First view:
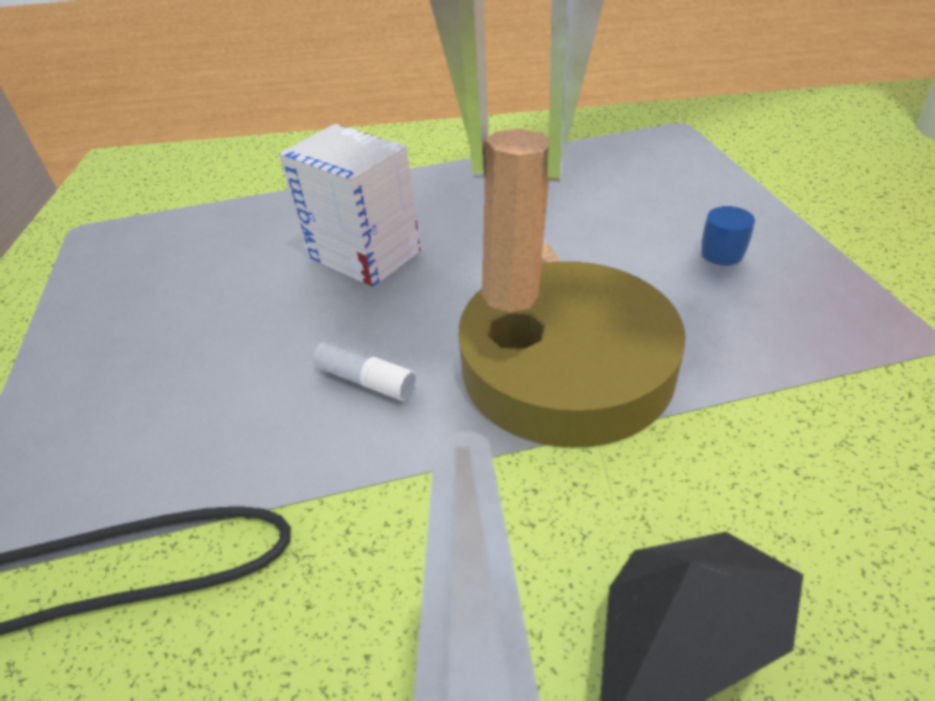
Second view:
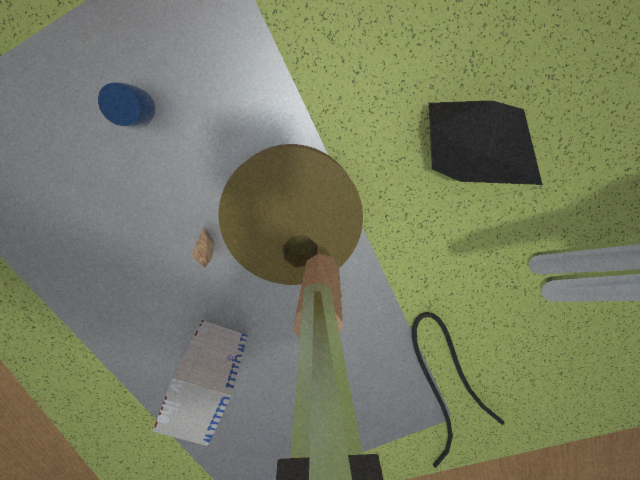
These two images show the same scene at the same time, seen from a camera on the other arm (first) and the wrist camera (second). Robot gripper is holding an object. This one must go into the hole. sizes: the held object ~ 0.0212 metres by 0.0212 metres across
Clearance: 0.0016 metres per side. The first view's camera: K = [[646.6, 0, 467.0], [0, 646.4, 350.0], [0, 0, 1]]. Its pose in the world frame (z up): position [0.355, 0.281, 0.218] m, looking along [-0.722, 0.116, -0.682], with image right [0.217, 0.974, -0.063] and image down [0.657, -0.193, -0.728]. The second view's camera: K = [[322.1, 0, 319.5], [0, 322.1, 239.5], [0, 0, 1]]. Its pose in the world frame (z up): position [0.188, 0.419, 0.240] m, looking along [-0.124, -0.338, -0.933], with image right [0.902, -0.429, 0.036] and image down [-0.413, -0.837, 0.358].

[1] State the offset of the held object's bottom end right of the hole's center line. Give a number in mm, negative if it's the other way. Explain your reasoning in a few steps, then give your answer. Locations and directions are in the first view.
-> Tip at (509,295), hole at (515,329)
Gap along the axis ≈ 30.7 mm
Pushed straight in, it lands at (511,350)
Its miss has a component of 5.2 px left
Scale that way ≈ 2.25 px/mm
Offset = 5.2 / 2.25 = 2.3 mm
Answer: -2.3
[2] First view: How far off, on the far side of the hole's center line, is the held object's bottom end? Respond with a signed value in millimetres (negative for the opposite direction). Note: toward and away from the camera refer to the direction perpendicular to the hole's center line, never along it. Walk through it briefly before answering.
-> The first view: tip at (509,295), hole at (515,329)
The second view: tip at (321,270), hole at (300,252)
Let g be the gap along the axis, d the offset away from the first view's camera, and s the offset to the right in the first view
s ≈ -2.3 mm
In the first view it looks 13.8 mm out along the axis: 0.75 g + 0.66 d = 13.8
In the second view it looks 14.2 mm across the axis (right is positive): -0.97 d - 0.26 s = 14.2
Solving: g = 30.7 mm, d = -14.0 mm
Answer: -14.0
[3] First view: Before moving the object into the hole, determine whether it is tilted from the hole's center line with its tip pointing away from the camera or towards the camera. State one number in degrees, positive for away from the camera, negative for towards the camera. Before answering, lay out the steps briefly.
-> Tip at (509,295)
50 mm back along its center line: (516,180)
If it were straight, that would be at (507,184)
The difference has a component of 3.9 px away from the camera
At about 1.4 px/mm, that's 3.9 / 1.4 = 2.8 mm
Its tail end leans asin(2.8 / 50) = 3° that way, so its tip points towards the camera
Answer: -3
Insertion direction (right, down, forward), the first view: [0.06, 0.73, 0.68]
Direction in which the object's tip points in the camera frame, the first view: [-0.01, 0.76, 0.64]
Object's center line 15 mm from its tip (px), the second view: (320,280)
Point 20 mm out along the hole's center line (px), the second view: (299,263)
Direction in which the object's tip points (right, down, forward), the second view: [0.03, -0.30, 0.95]
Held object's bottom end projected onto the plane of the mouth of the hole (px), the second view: (319,251)
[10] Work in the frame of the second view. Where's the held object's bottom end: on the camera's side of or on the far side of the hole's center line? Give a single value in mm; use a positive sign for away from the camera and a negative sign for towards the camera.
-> -0.3
